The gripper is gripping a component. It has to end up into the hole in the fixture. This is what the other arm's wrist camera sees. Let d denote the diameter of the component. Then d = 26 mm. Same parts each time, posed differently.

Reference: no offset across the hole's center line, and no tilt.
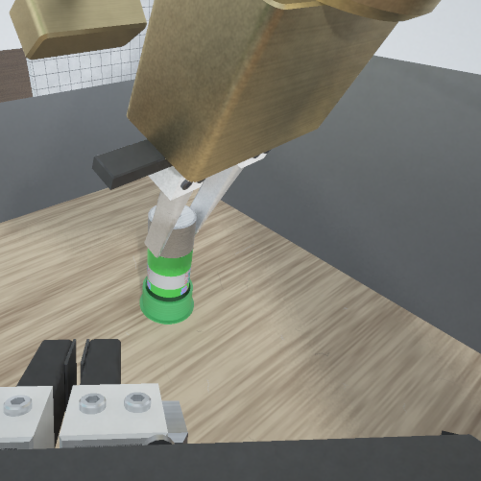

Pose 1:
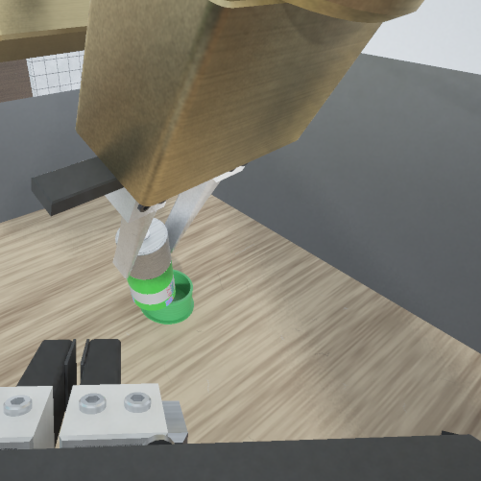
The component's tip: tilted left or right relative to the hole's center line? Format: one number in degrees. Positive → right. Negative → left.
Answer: 8

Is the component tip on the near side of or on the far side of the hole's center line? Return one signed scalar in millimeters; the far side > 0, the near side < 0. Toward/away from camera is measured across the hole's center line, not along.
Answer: -11.3
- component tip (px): (153, 292)
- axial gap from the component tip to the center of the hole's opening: 4.8 mm

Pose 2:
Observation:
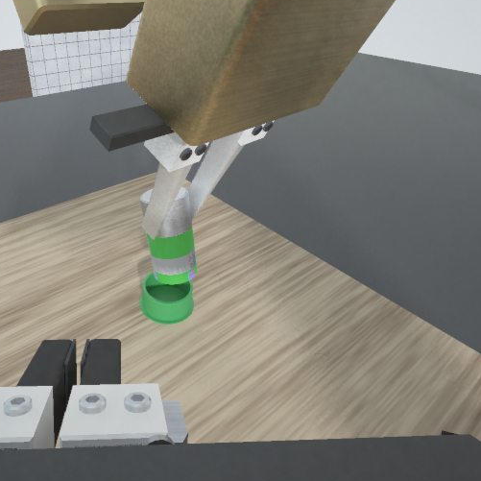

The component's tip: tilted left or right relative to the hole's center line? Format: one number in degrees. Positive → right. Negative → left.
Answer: 11

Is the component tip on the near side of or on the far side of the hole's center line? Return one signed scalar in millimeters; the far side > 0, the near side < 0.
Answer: -1.5
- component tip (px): (175, 272)
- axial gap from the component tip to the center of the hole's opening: 12.5 mm

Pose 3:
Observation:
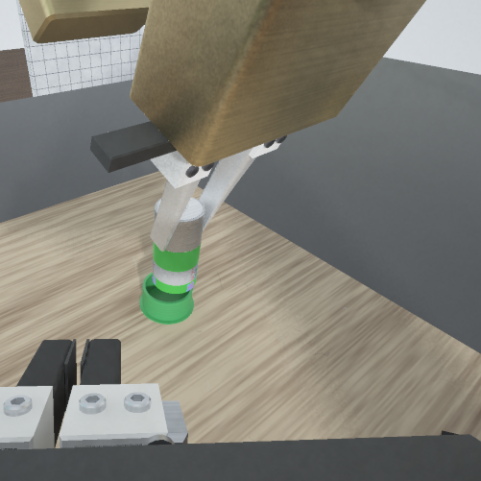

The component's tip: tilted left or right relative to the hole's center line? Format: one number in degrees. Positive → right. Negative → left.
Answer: 0

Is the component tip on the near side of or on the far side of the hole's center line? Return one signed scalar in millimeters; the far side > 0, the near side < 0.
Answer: -3.9
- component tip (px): (174, 278)
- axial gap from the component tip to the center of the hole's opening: 9.5 mm

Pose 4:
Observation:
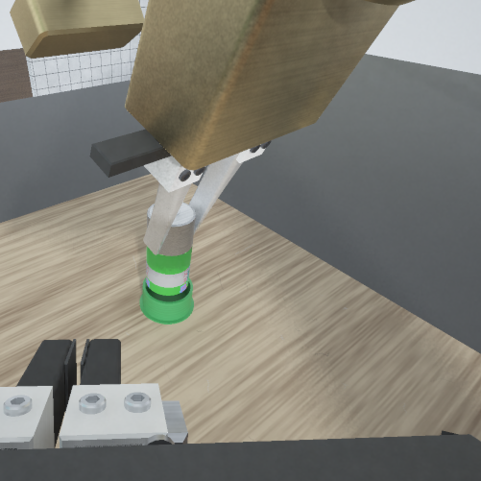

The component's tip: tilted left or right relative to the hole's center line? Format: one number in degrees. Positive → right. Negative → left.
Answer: 0

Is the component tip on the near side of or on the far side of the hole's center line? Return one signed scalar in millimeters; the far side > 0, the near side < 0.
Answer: 0.3
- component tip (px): (167, 280)
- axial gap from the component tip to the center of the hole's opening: 3.5 mm

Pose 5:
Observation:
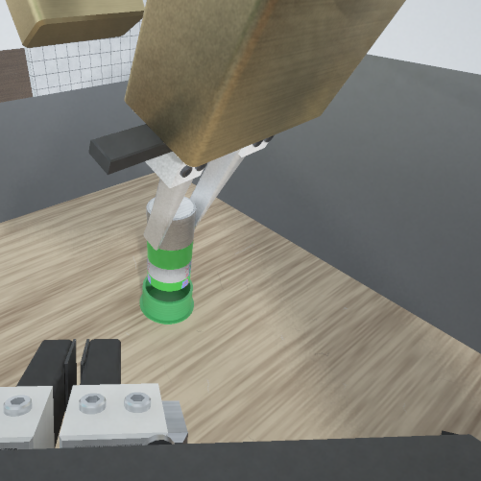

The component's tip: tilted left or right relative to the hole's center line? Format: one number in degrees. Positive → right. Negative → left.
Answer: 1

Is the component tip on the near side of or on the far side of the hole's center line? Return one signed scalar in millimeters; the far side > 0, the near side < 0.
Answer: -0.2
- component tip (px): (168, 276)
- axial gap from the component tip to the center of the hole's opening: 7.5 mm

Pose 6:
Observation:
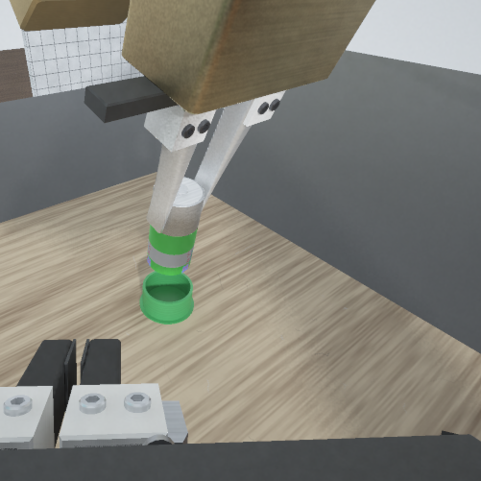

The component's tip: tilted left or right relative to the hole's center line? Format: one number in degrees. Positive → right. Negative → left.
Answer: -4

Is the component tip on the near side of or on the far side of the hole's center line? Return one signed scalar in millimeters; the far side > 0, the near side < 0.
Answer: 2.4
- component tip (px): (168, 259)
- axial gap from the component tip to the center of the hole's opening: 19.1 mm

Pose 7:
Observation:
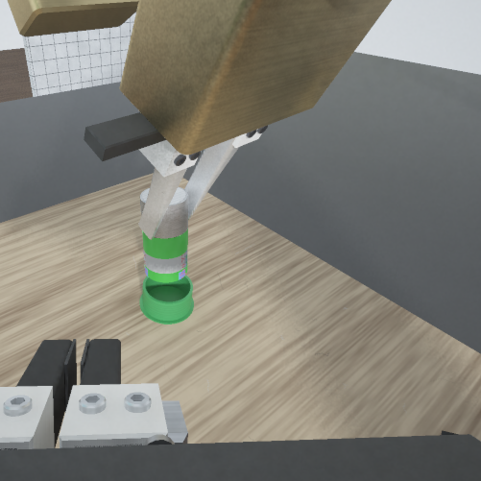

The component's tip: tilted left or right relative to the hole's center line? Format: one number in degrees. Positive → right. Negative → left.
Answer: 4

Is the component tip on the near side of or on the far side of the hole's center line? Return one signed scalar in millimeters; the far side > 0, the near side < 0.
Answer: 2.6
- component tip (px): (166, 269)
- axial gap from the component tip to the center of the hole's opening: 10.4 mm
